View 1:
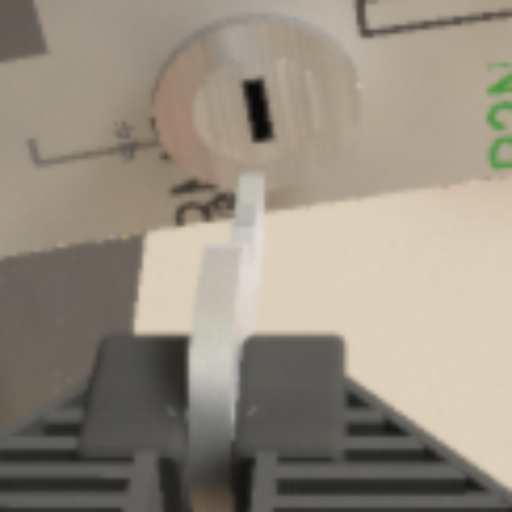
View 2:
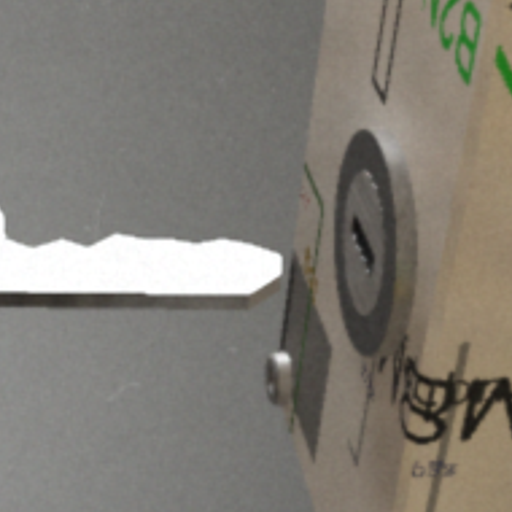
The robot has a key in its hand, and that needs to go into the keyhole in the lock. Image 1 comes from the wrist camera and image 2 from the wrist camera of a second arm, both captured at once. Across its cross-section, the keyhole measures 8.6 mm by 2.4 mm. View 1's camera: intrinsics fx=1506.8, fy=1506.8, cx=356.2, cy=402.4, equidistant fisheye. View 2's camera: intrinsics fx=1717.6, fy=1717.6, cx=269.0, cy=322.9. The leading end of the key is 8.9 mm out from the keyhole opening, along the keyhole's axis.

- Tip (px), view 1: (254, 184)
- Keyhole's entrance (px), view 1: (258, 110)
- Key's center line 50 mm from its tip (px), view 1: (218, 492)
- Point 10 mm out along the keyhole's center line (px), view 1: (263, 167)
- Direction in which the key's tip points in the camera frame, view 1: [0.00, -0.60, 0.80]
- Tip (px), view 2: (280, 273)
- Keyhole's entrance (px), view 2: (363, 243)
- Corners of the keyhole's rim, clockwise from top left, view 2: (354, 210), (375, 257), (372, 278), (351, 230)
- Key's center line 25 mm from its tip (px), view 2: (23, 270)
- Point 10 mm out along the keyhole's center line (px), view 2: (265, 245)
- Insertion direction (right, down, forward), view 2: [0.98, -0.03, 0.22]
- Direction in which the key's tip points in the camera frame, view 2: [1.00, 0.01, 0.02]
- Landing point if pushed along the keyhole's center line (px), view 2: (368, 271)
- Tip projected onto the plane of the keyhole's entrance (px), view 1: (249, 133)
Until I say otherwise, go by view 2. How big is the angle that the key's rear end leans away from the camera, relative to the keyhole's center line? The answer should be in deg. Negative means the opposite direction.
12
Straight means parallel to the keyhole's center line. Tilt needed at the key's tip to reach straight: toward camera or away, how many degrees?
Away, 12°
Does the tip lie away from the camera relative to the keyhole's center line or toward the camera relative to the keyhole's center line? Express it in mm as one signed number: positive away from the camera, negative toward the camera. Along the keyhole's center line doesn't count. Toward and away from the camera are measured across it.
-2
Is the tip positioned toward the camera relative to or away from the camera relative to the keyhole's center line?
Toward
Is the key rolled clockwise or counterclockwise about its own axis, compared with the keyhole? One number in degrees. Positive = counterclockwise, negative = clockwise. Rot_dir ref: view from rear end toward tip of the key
-7
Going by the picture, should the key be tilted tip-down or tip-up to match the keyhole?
tip-up
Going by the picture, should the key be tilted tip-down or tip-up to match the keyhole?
tip-up
